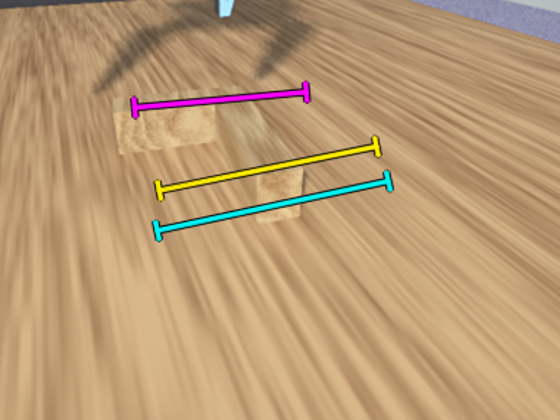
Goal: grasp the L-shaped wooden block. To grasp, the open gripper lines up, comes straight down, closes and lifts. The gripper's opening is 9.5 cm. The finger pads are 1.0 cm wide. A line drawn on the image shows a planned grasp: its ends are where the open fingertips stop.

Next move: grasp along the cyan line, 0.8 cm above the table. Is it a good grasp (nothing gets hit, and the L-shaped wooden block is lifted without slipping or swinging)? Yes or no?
Yes
